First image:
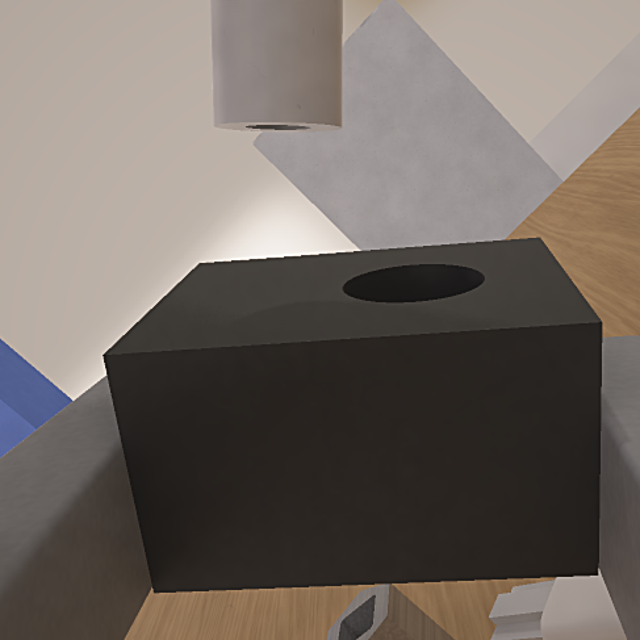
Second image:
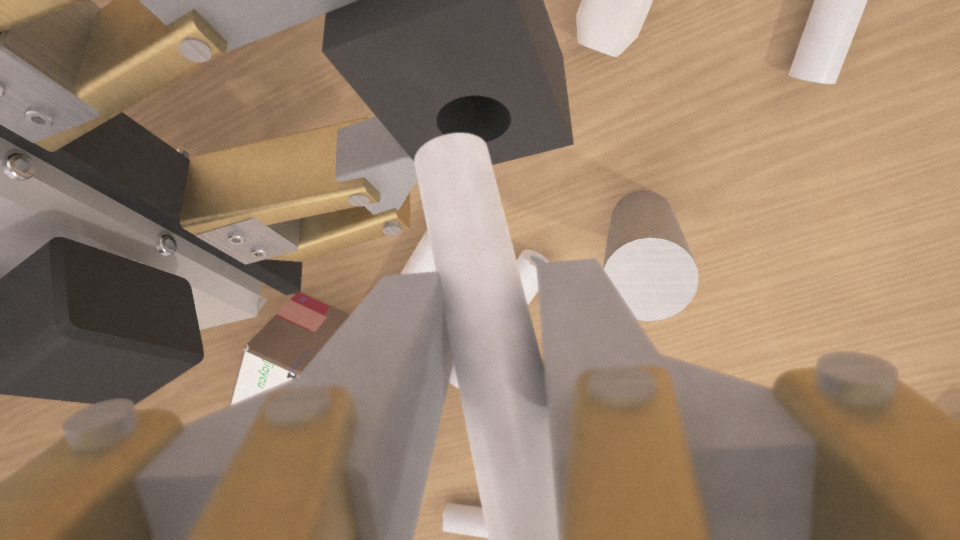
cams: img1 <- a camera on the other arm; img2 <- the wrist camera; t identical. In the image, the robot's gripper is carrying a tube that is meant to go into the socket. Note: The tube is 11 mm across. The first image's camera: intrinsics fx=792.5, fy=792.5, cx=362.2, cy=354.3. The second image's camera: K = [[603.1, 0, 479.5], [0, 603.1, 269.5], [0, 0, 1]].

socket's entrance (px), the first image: [413, 281]

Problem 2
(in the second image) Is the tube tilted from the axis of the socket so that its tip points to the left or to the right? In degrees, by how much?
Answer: left, 10°

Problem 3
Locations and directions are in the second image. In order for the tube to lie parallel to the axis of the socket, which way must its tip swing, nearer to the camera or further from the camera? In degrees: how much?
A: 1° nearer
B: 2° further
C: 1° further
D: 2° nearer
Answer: B
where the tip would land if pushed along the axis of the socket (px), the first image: [298, 289]
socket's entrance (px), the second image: [473, 121]
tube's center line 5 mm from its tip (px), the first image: [277, 66]
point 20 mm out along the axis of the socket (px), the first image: [396, 47]
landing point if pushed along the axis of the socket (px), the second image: [449, 80]

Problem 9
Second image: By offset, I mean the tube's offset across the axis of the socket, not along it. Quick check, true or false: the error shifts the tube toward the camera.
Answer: True

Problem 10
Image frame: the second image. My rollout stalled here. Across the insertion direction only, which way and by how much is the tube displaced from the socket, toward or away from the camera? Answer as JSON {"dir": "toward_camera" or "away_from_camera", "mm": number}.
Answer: {"dir": "toward_camera", "mm": 10}
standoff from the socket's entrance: 14 mm
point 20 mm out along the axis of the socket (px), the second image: [477, 221]
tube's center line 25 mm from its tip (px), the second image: [486, 312]
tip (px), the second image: [451, 156]
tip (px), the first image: [278, 127]

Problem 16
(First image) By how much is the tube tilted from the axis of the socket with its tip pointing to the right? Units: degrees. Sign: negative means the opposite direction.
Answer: -6

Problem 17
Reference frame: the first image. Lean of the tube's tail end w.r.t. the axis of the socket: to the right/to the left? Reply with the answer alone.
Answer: right
